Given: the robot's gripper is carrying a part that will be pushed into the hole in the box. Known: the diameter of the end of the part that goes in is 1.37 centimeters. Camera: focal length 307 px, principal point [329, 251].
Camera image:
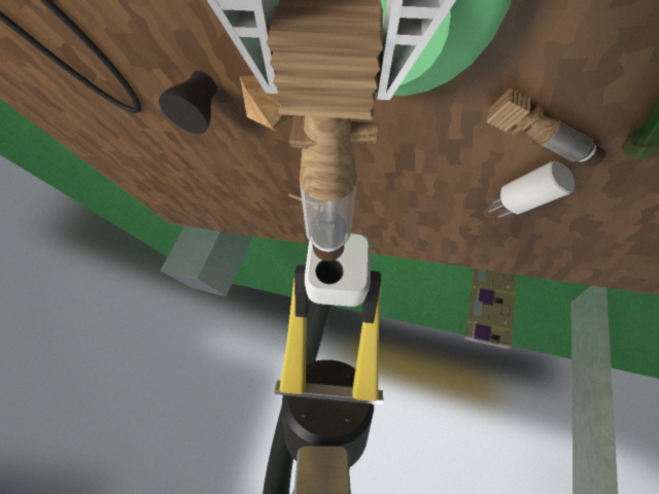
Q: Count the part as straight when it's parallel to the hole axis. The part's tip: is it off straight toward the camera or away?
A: Toward, by 2°.
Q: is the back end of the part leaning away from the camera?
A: yes
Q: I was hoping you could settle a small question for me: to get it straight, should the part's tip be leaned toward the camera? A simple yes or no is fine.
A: No
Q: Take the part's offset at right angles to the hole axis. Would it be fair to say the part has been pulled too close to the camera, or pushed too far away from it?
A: pulled
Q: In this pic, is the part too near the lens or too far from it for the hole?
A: Too near
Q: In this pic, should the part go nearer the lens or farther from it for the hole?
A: Farther
